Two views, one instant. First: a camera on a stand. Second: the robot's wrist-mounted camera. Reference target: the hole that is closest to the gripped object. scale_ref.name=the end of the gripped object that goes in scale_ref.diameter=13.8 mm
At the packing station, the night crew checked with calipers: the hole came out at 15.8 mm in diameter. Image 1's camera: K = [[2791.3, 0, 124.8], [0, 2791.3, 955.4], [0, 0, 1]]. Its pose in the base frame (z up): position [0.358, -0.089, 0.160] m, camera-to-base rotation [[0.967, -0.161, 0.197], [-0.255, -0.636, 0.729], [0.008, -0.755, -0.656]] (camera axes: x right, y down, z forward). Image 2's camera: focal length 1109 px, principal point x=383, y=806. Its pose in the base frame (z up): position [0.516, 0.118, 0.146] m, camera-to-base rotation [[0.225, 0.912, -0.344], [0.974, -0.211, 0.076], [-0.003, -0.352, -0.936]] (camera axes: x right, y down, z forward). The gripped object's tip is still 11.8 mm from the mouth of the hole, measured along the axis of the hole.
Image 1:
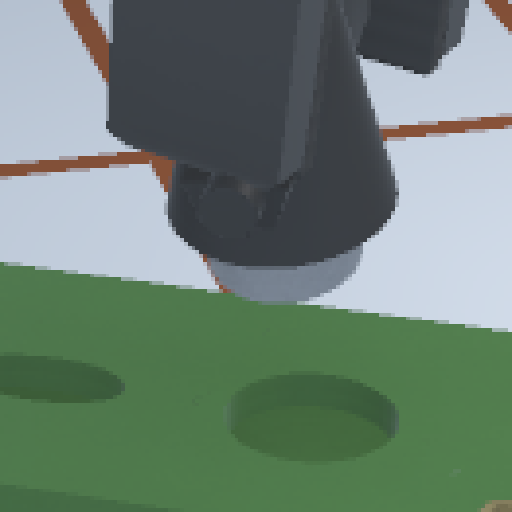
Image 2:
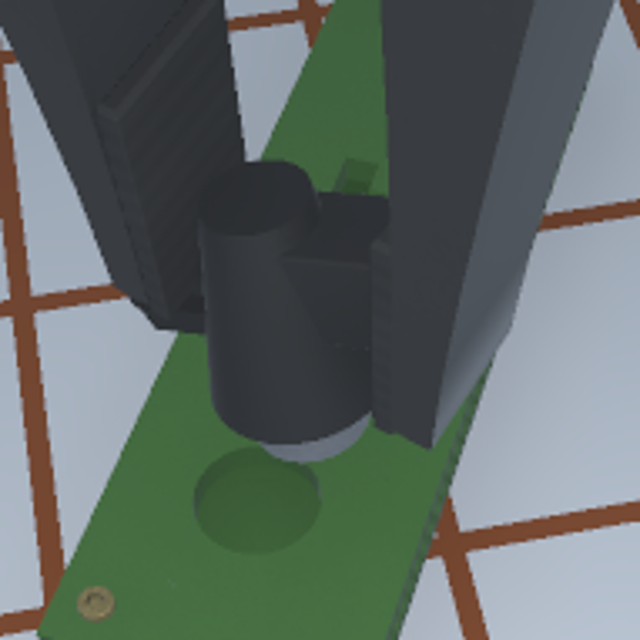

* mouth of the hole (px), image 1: x=311, y=417
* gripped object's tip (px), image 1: x=285, y=258
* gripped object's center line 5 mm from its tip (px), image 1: x=282, y=210
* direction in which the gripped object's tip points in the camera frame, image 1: [0.10, 0.65, 0.75]
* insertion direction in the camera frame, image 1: [-0.01, 0.75, 0.66]
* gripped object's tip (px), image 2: x=312, y=418
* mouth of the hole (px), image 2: x=257, y=499
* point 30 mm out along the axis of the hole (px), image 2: x=223, y=309
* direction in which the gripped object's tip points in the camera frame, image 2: [0.14, 0.45, 0.88]
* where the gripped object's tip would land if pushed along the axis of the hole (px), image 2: x=318, y=483
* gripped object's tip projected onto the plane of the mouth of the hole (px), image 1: x=280, y=376
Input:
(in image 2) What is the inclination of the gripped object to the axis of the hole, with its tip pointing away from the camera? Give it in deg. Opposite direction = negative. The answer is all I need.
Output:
-8
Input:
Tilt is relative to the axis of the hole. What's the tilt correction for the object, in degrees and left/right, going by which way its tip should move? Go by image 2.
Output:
7° left
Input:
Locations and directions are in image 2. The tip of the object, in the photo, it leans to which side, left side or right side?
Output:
right
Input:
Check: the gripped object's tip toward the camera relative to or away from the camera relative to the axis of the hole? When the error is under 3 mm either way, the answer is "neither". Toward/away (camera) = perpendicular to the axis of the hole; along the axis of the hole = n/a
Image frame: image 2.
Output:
neither
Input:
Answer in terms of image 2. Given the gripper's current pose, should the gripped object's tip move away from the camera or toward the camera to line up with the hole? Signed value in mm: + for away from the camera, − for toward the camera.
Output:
-1.2
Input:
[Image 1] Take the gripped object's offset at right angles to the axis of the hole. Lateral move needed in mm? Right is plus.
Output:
3.0 mm
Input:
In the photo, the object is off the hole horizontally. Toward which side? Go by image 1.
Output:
The left side
